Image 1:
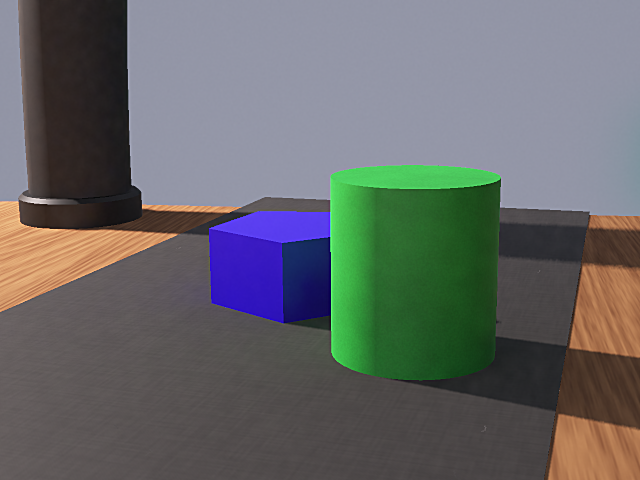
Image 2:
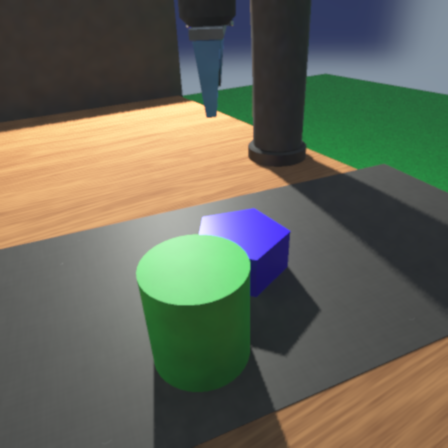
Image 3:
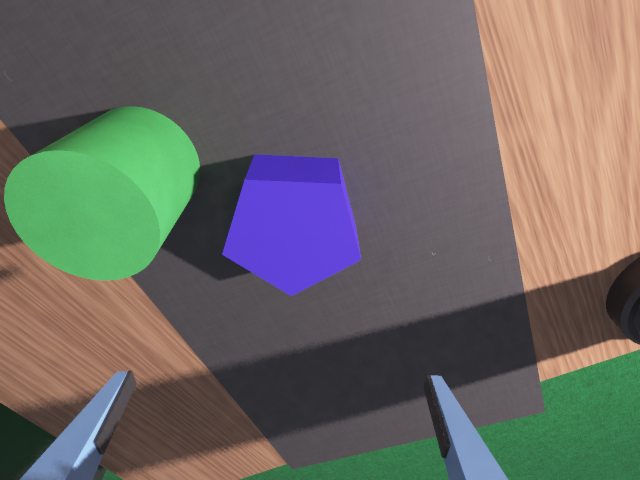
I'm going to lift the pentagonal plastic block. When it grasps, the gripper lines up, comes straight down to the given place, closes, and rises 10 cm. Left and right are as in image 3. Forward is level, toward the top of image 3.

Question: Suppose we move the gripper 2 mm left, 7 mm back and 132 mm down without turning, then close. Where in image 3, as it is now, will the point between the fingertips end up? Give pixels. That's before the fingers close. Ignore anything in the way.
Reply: [295, 206]

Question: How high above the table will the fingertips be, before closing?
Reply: 17 mm

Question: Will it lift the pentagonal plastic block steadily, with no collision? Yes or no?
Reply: Yes

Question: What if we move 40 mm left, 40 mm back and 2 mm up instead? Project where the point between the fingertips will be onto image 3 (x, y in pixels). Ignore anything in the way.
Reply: [176, 455]

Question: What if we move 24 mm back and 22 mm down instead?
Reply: [288, 372]

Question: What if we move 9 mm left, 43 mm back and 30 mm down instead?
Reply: [270, 387]

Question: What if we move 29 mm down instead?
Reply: [286, 315]
